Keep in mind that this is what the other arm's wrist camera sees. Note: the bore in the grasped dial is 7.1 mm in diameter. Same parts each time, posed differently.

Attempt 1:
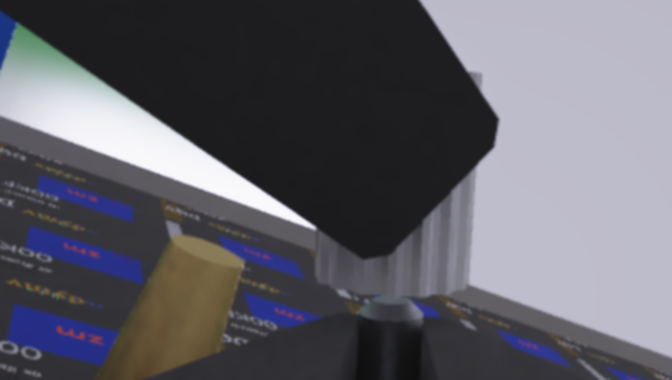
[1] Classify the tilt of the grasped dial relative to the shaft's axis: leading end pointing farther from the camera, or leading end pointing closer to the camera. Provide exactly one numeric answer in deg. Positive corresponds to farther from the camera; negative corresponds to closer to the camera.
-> 0
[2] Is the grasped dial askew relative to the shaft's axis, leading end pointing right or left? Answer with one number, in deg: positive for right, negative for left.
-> 0
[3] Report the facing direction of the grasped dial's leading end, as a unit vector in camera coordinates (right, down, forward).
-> [-0.07, 0.97, 0.22]

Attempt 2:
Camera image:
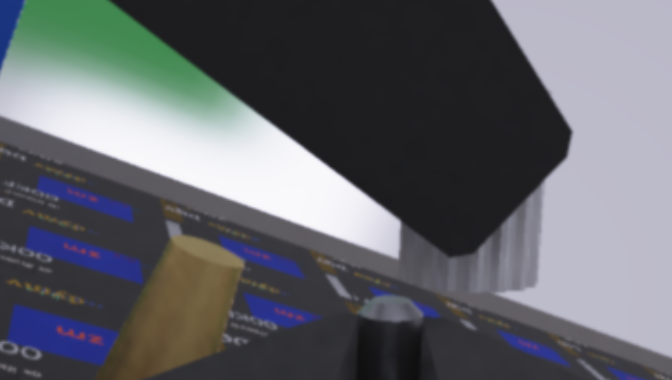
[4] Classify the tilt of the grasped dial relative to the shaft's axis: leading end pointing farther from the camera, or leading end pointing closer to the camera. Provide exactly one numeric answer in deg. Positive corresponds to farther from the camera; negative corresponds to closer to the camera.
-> -2
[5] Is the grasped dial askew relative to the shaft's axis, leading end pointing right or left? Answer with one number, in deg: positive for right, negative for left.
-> 0
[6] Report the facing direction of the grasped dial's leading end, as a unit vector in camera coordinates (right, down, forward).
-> [-0.06, 0.98, 0.19]

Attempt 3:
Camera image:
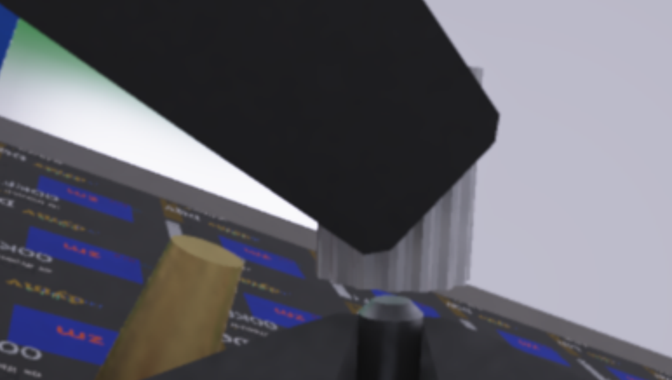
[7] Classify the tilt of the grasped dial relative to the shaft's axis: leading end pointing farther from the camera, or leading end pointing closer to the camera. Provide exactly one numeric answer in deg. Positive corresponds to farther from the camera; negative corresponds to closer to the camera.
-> 0
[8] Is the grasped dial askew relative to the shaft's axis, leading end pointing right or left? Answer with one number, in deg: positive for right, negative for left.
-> 0
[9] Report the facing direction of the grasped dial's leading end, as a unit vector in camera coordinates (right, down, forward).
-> [-0.07, 0.98, 0.21]

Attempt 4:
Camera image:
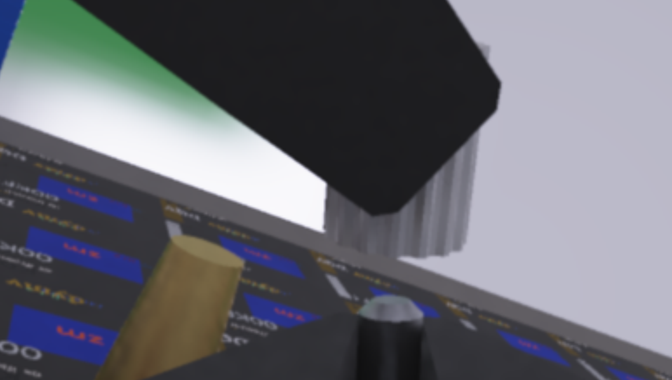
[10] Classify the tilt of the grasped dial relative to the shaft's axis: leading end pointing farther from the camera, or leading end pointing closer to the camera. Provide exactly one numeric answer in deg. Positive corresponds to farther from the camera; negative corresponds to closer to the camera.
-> 7
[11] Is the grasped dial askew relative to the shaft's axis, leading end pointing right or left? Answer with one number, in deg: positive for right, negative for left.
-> -3
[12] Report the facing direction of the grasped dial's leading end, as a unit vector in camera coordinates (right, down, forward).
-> [-0.12, 0.94, 0.33]

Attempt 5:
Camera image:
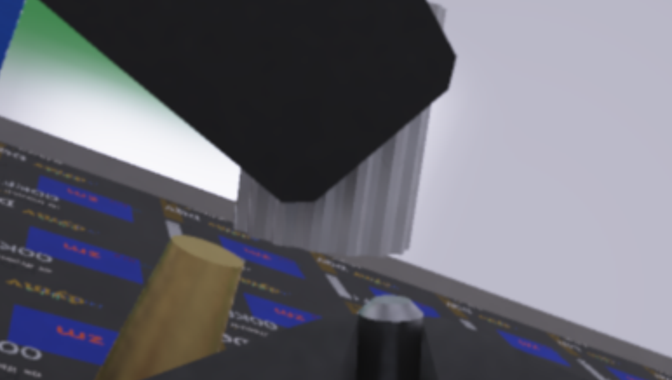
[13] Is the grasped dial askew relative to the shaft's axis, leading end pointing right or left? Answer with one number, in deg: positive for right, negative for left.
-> -6
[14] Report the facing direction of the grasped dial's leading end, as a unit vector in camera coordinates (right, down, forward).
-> [-0.17, 0.96, 0.21]

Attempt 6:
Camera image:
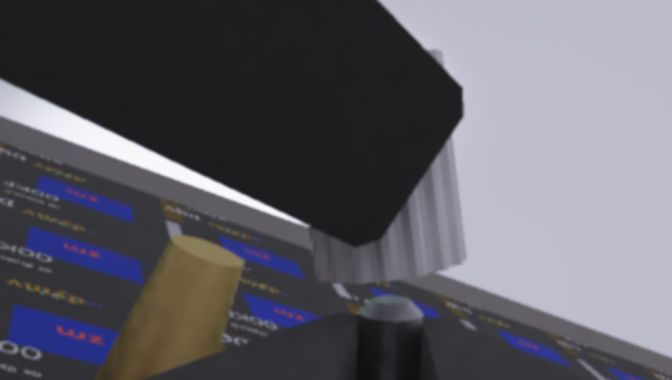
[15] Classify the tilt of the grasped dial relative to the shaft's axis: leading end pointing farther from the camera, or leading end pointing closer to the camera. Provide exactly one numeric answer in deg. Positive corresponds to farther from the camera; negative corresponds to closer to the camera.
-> -2
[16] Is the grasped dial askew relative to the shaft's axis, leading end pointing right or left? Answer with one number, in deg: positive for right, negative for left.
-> 10
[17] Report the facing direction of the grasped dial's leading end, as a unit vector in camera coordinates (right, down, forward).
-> [0.11, 0.97, 0.20]

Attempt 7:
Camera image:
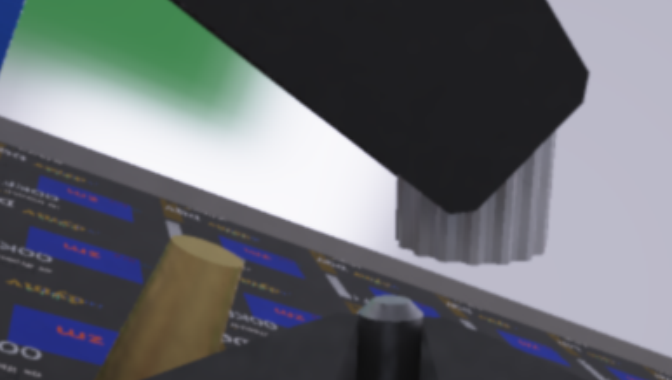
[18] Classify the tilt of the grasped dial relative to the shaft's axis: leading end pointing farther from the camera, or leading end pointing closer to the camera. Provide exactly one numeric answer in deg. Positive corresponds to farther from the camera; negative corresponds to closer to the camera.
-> 7
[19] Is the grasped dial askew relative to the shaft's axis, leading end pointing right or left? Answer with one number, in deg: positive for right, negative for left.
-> 1
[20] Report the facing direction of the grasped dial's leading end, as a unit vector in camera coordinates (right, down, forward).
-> [-0.06, 0.94, 0.33]

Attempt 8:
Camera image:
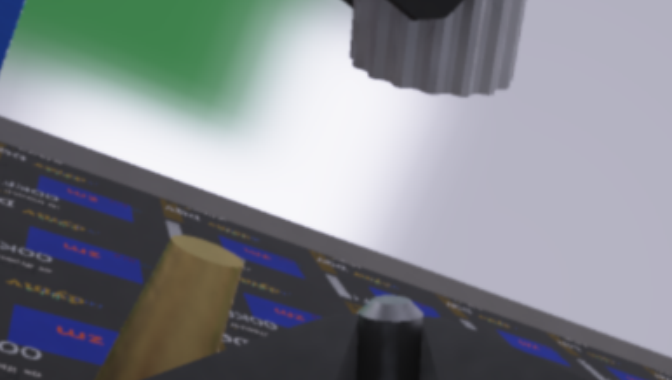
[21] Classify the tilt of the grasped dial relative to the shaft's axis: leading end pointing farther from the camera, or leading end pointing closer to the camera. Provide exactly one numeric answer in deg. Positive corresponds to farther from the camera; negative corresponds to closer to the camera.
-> 18
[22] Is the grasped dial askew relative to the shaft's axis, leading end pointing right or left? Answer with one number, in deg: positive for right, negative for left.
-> -4
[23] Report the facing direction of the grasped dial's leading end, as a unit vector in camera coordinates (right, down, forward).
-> [-0.15, 0.86, 0.49]
